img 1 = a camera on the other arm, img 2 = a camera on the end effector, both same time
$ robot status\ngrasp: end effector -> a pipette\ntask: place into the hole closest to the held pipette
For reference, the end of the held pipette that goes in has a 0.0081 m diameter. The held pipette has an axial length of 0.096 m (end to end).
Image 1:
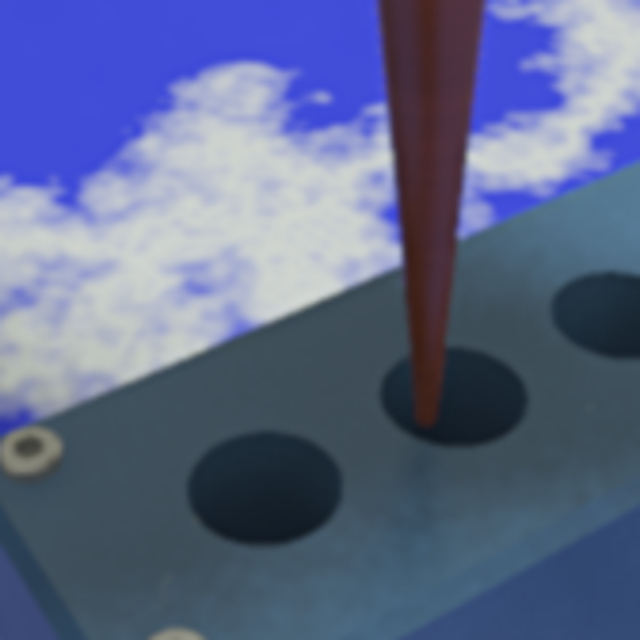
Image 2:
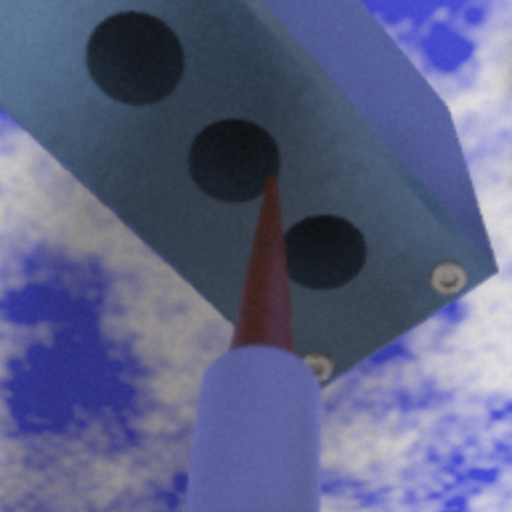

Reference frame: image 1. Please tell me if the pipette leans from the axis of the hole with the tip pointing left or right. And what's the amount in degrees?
right, 2°

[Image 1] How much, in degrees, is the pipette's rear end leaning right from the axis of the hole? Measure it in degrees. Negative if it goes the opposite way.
-2

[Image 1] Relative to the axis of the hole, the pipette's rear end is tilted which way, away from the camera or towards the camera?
away

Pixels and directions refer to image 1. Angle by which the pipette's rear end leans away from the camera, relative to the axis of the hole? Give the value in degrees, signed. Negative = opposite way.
2

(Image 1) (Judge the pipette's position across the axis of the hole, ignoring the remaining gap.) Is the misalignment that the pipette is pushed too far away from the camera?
No

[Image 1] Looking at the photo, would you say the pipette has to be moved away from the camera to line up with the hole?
Yes
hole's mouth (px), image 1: (453, 395)
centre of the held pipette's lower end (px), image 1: (426, 418)
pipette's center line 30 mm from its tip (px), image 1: (430, 83)
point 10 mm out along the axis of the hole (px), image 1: (461, 303)
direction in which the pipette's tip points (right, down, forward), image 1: [0.08, 0.77, 0.64]
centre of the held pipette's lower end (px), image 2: (272, 182)
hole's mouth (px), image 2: (234, 161)
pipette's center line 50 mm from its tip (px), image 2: (257, 438)
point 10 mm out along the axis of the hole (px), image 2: (232, 198)
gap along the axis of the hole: 1.9 mm
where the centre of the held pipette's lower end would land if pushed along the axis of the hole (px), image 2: (272, 175)
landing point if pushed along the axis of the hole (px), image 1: (425, 435)

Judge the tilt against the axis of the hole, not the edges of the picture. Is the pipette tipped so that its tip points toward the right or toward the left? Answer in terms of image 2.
Its tip points toward the right.

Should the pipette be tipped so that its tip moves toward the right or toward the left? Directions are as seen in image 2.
Its tip should move toward the left.
